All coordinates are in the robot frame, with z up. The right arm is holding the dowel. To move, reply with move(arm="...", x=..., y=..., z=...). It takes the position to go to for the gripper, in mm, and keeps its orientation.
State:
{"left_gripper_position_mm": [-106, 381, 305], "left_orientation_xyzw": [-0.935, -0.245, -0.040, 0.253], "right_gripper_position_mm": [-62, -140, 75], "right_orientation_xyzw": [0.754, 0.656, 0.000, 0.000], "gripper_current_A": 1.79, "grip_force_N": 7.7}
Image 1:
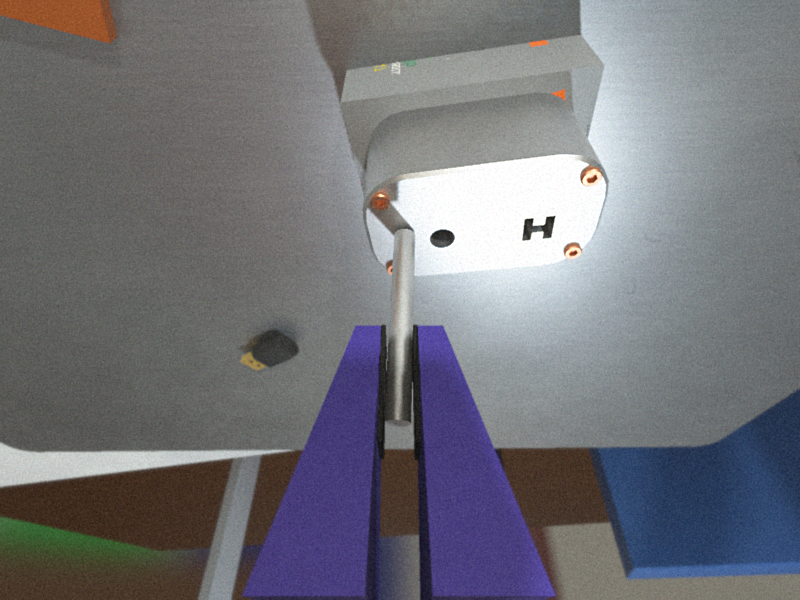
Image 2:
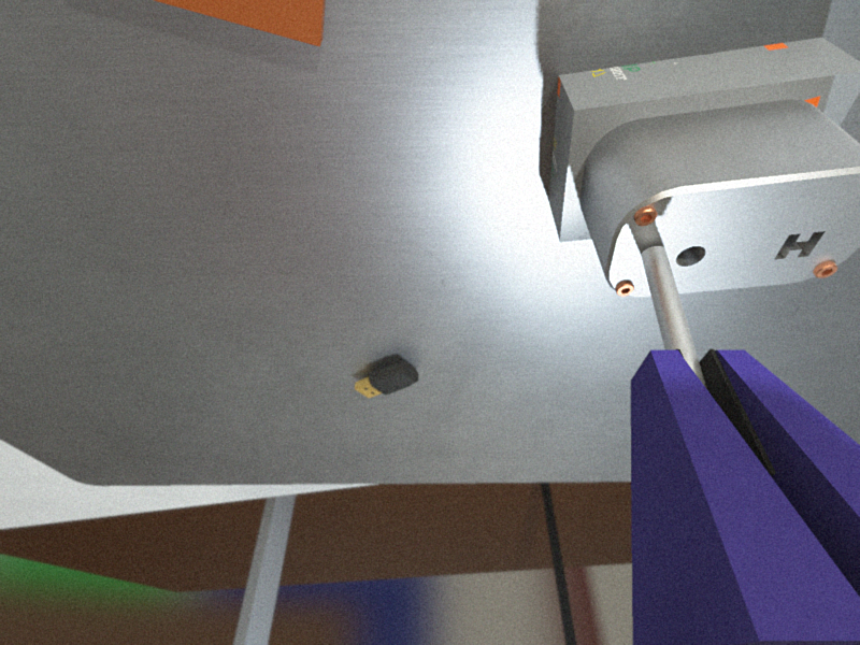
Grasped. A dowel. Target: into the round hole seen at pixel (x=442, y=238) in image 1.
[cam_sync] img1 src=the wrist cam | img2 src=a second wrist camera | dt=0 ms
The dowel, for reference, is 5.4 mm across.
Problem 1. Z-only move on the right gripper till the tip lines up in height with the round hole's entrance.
move(arm="right", x=-62, y=-140, z=74)
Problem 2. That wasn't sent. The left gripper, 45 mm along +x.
move(arm="left", x=-61, y=381, z=305)
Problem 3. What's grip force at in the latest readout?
7.7 N
